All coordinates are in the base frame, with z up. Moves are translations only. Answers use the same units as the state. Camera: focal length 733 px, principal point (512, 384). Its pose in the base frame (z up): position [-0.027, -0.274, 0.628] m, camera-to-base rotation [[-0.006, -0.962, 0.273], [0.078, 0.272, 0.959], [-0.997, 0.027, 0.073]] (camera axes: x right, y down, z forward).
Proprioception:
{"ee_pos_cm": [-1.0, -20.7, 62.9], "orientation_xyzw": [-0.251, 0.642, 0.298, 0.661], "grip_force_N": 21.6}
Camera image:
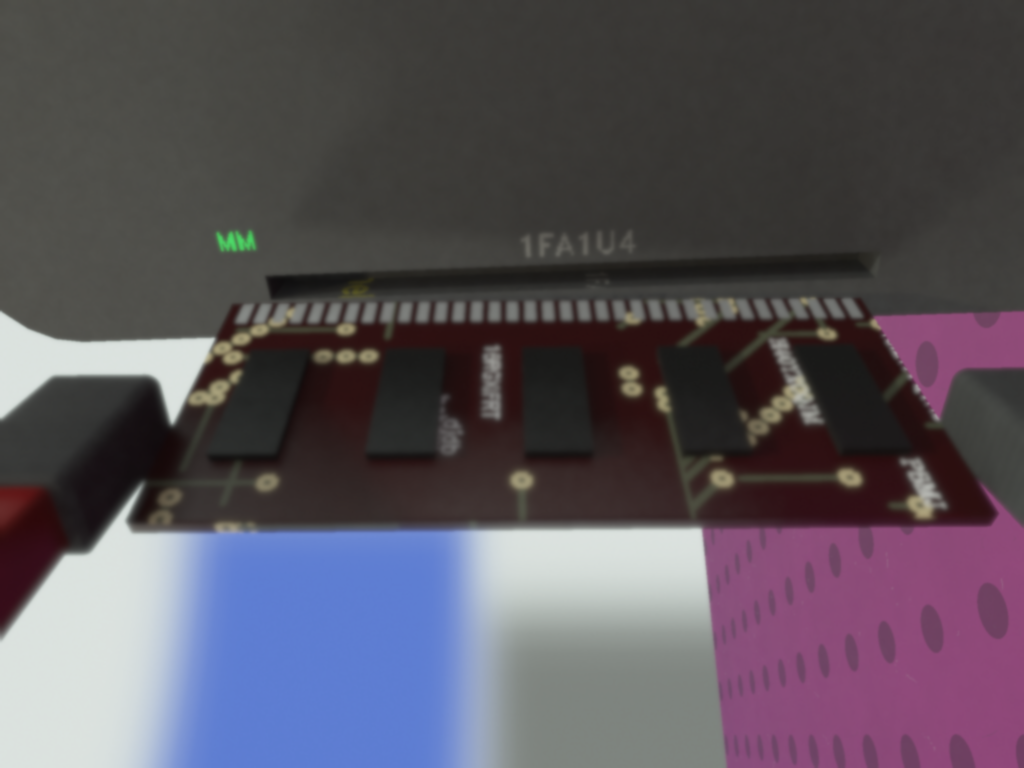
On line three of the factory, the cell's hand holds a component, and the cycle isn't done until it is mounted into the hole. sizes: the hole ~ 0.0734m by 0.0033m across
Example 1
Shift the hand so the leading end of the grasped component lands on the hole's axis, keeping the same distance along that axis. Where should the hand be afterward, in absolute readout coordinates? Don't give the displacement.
[-0.9, -20.8, 62.7]
